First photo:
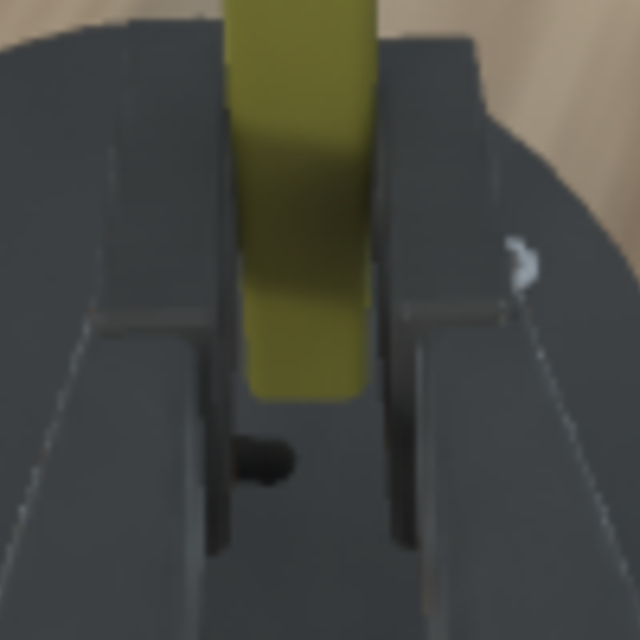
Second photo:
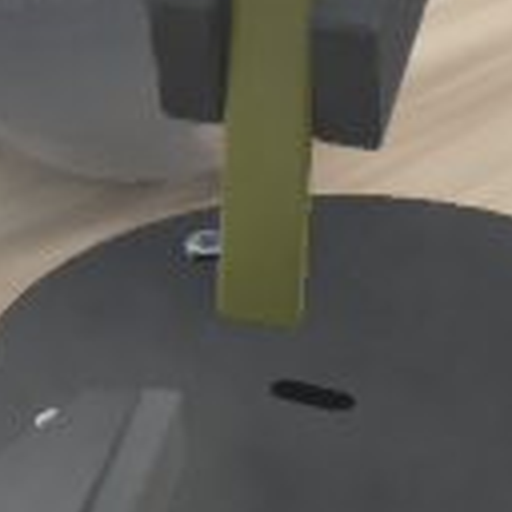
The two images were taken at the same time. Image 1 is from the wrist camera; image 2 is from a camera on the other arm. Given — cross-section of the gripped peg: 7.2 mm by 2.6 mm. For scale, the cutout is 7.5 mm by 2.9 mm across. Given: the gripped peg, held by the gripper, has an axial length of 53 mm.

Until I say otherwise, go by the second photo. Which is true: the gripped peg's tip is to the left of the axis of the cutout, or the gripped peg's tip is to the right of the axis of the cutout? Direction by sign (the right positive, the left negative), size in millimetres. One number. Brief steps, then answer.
Tip at (259, 316), cutout at (312, 395)
Gap along the axis ≈ 7.8 mm
Pushed straight in, it lands at (255, 395)
Its miss has a component of 56.6 px to the left
Scale that way ≈ 11.89 px/mm
Offset = 56.6 / 11.89 = 4.8 mm
Answer: -4.8

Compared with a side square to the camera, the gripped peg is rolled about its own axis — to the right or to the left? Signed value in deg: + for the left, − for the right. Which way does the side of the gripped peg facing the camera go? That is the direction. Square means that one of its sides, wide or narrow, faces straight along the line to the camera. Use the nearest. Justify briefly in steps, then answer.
Across its tip, its midline runs from (218, 308) to (301, 323)
Square to the camera, that would run from (216, 314) to (302, 317)
So it's rolled about 15° to the left
Answer: 15

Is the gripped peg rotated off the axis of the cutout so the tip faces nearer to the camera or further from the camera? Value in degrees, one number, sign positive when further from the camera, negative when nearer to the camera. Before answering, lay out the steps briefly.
If it were straight, the gripped peg would be seen about 58° from end-on
It's seen about 58° from end-on
Its rear end leans 58 - 58 = 0°
Answer: 0
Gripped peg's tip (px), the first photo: (307, 380)
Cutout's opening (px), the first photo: (236, 459)
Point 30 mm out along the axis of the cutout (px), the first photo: (216, 223)
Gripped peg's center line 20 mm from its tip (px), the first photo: (304, 216)
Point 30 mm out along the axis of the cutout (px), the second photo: (332, 76)
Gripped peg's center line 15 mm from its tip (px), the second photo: (267, 155)
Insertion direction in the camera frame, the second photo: [-0.07, 0.93, 0.37]
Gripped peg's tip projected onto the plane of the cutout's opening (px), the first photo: (308, 434)

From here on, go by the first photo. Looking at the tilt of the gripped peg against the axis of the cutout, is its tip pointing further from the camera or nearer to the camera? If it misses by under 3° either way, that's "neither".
neither

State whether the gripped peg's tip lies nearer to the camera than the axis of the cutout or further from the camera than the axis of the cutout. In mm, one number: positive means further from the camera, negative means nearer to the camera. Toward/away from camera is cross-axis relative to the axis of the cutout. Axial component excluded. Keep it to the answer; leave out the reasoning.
1.2

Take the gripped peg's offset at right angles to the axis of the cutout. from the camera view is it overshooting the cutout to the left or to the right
to the right

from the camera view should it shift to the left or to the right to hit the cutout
to the left
